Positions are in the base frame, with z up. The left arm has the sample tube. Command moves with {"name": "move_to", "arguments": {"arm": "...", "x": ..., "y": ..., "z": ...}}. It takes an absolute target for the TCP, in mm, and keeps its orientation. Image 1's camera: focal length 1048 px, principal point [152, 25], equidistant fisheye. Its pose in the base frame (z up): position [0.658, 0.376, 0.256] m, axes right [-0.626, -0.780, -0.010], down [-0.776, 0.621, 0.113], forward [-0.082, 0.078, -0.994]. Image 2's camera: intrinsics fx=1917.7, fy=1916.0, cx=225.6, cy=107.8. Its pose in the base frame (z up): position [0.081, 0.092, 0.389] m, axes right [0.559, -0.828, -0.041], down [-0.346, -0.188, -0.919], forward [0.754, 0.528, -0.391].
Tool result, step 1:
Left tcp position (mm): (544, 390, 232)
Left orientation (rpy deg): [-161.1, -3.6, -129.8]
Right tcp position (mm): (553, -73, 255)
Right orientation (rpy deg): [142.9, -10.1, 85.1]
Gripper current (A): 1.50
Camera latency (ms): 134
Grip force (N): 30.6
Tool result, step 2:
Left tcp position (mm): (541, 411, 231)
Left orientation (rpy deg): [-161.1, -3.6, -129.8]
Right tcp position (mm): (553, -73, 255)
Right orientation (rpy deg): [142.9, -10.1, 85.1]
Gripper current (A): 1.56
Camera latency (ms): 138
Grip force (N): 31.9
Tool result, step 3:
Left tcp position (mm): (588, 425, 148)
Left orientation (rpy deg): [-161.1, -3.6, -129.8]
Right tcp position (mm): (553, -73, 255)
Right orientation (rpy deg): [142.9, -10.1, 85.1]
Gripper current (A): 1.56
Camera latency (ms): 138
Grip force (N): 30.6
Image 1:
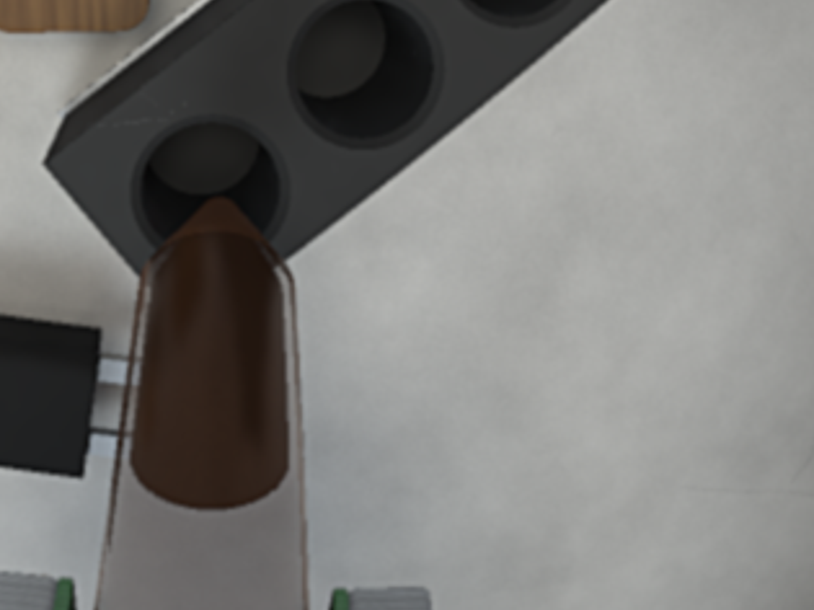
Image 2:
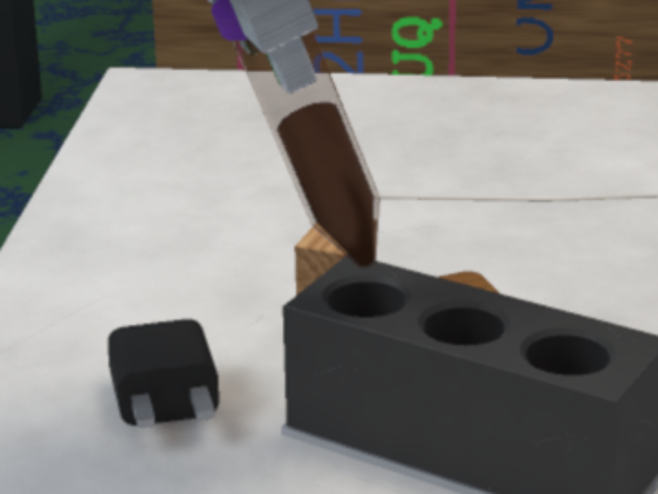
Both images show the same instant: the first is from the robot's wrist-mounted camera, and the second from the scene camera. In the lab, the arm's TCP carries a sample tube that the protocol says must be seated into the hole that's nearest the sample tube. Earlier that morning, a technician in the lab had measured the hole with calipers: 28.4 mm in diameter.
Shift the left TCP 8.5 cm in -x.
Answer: {"name": "move_to", "arguments": {"arm": "left", "x": 503, "y": 425, "z": 148}}
